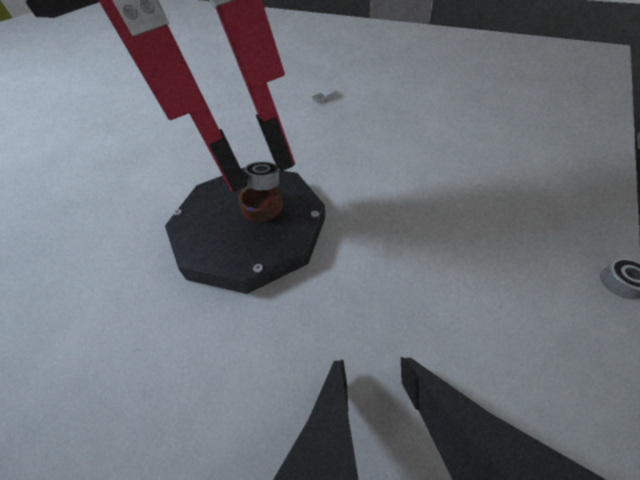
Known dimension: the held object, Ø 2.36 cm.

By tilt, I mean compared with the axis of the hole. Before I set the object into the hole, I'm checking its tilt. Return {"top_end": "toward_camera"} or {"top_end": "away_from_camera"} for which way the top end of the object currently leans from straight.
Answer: {"top_end": "away_from_camera"}
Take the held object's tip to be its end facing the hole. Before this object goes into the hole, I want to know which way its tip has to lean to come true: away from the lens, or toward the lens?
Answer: Away from the lens
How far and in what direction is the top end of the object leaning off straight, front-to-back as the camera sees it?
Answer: 9° away from the camera
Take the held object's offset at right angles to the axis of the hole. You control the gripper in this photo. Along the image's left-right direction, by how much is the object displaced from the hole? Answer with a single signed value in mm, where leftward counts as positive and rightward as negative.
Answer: -5.1 mm
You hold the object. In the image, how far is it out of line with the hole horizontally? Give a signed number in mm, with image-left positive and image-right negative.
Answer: -5.1 mm
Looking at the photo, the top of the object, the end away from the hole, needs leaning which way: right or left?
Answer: left
